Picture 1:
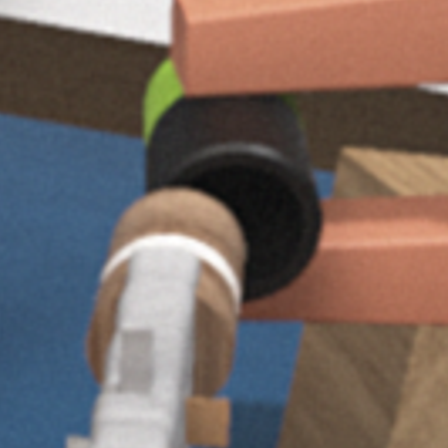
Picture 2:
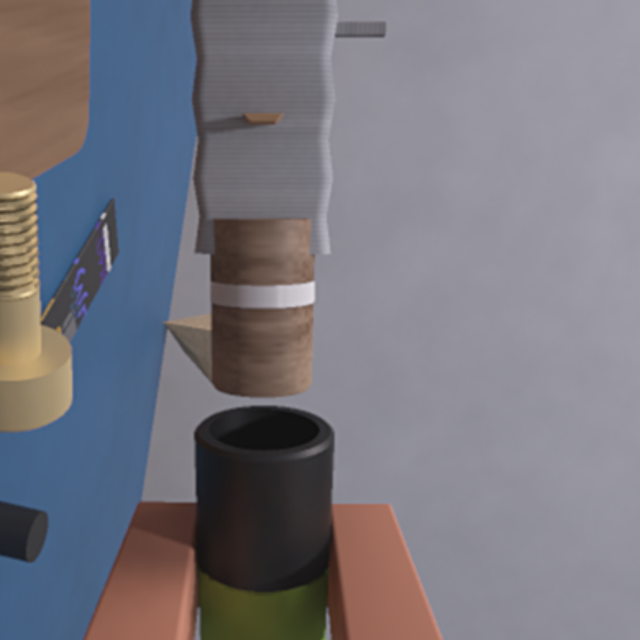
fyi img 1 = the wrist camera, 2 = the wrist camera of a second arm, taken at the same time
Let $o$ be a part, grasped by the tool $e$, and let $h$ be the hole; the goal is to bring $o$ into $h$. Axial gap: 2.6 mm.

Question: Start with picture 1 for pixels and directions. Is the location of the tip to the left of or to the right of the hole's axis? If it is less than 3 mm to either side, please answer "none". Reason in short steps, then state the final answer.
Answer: Tip at (177, 247), hole at (234, 228)
Gap along the axis ≈ 2.6 mm
Pushed straight in, it lands at (177, 232)
Its miss has a component of 57.4 px to the left
Scale that way ≈ 13.75 px/mm
Offset = 57.4 / 13.75 = 4.2 mm
Answer: Left
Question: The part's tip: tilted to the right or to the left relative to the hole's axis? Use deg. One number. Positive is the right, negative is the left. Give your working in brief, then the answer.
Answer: Tip at (177, 247)
20 mm back along its center line: (153, 387)
If it were straight, that would be at (185, 388)
The difference has a component of 32.1 px to the left
At about 16.32 px/mm, that's 32.1 / 16.32 = 2.0 mm
Its tail end leans asin(2.0 / 20) = 6° that way, so its tip points to the right
Answer: 6
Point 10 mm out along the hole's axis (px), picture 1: (242, 290)
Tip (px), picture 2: (261, 386)
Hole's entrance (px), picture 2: (264, 428)
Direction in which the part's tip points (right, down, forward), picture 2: [0.00, 0.95, 0.30]
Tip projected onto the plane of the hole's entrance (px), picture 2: (261, 412)
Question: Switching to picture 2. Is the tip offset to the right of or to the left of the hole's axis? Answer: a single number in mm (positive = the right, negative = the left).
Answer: -0.3
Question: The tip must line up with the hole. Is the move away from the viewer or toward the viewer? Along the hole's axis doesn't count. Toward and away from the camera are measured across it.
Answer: Toward
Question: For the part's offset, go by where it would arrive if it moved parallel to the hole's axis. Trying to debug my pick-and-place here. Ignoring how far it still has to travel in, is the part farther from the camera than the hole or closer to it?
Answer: Farther
